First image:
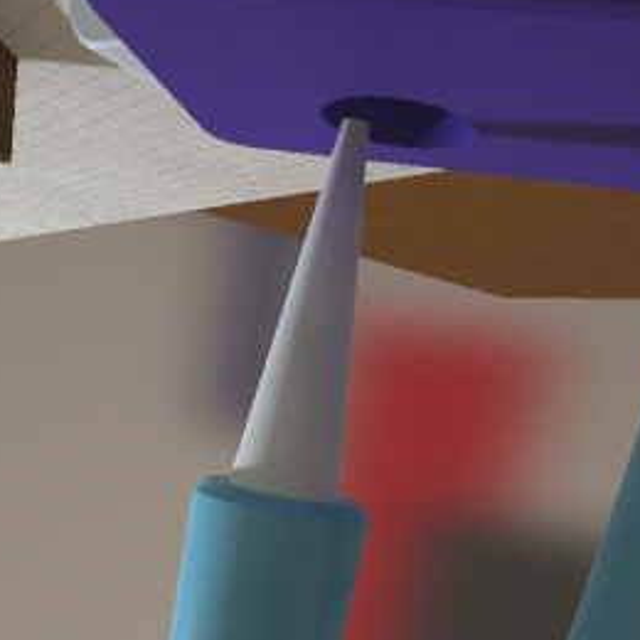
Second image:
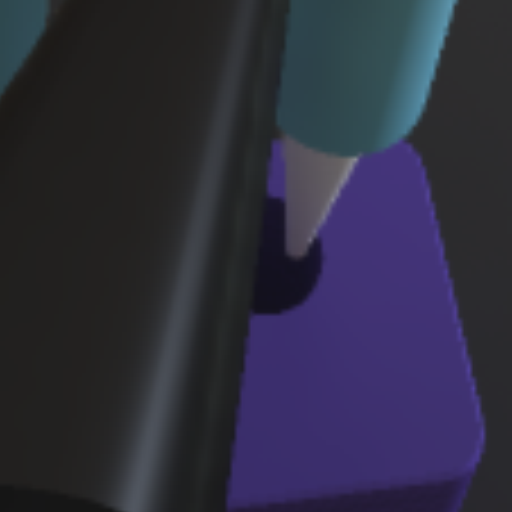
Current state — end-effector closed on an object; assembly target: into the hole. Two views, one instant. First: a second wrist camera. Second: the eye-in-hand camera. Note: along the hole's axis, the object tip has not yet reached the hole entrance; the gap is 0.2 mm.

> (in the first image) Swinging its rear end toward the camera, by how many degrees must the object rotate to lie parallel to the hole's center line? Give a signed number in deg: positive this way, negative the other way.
0.0
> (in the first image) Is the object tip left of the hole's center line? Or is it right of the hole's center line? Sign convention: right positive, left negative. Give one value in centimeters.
-0.3
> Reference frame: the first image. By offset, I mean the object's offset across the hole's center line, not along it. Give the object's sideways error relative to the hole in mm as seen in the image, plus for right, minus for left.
-3 mm
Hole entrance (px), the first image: (397, 124)
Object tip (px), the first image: (356, 123)
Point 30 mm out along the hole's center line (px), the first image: (309, 538)
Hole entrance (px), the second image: (264, 253)
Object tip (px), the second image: (295, 248)
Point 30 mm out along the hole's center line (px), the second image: (309, 57)
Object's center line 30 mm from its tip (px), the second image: (344, 52)
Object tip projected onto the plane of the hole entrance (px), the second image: (295, 249)
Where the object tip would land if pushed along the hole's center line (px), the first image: (356, 120)
